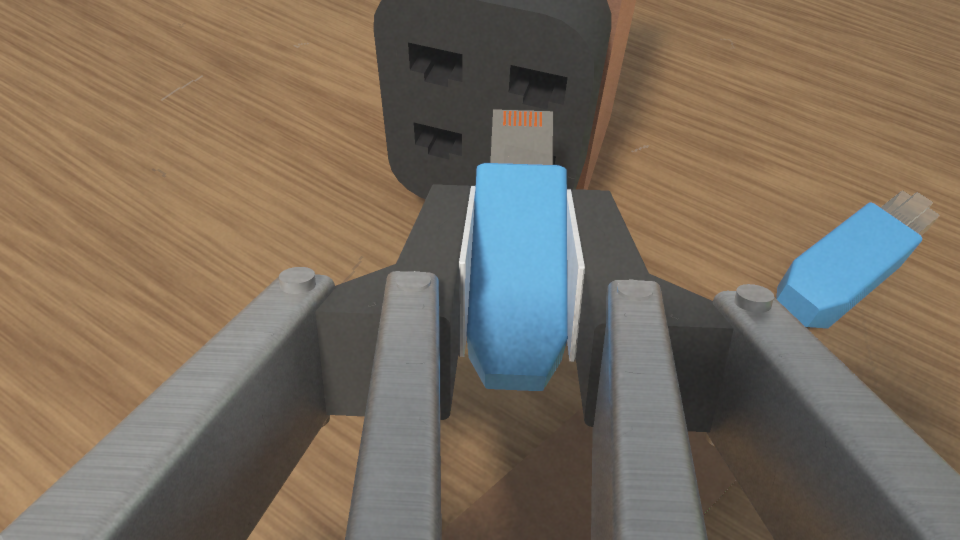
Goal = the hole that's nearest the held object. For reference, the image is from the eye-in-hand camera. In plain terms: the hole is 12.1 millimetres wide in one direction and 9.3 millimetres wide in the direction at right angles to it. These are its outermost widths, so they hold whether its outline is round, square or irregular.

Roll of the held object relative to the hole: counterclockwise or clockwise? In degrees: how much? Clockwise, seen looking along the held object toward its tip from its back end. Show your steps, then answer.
Across its tip, its midline runs from x=493, y=119 to x=551, y=121
Matched to the hole, that would run from x=493, y=119 to x=551, y=121
So it's rolled about 0°
Final answer: 0°
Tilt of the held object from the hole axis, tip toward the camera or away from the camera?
Toward
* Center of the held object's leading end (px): x=522, y=120
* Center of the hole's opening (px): x=537, y=85
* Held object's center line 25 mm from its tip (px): x=519, y=229
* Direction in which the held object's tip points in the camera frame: [0.05, -0.90, 0.44]
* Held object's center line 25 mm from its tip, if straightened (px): x=483, y=209
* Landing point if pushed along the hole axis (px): x=537, y=85
